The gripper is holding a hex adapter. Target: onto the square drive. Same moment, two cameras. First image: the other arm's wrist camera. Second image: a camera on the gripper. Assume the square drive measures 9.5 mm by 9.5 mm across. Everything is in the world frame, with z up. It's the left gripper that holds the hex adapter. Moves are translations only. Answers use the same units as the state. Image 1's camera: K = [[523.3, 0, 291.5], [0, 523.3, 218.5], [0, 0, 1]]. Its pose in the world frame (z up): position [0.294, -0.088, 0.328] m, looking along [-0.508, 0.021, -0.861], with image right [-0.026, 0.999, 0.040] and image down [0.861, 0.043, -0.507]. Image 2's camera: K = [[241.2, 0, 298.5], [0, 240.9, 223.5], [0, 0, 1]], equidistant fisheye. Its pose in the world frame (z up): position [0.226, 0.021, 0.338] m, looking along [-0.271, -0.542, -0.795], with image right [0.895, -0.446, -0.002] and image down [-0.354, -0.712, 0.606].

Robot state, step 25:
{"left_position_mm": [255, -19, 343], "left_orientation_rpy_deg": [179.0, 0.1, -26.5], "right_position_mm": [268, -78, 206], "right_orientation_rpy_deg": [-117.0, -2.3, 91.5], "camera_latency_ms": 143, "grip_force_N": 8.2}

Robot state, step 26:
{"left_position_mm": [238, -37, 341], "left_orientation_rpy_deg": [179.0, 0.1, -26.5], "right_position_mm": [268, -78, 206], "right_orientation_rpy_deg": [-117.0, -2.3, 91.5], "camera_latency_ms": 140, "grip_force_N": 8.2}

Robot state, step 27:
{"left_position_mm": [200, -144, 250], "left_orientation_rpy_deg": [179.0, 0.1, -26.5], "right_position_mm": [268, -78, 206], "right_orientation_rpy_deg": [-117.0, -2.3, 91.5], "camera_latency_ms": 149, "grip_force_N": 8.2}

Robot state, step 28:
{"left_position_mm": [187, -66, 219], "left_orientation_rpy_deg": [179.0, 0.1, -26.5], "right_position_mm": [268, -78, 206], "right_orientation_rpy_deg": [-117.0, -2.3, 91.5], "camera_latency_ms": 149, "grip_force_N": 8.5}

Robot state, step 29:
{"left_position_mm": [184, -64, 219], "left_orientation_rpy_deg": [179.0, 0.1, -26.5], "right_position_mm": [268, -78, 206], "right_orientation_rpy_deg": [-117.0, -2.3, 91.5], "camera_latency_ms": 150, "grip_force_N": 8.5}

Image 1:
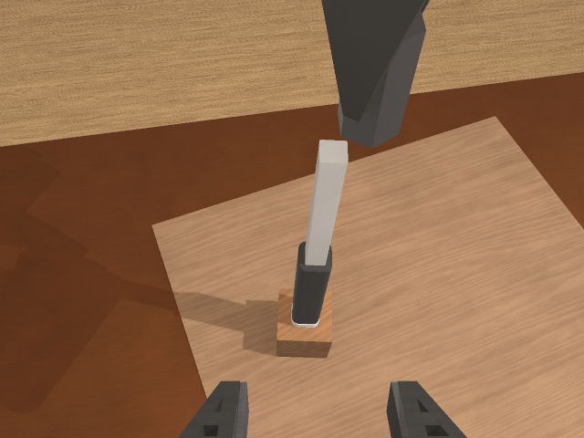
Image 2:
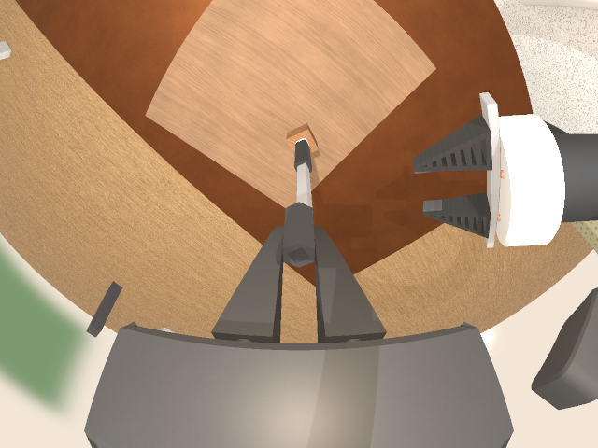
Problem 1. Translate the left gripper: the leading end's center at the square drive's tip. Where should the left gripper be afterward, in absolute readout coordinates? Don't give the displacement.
[184, -73, 205]
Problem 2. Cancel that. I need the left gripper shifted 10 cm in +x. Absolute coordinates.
[284, -64, 219]
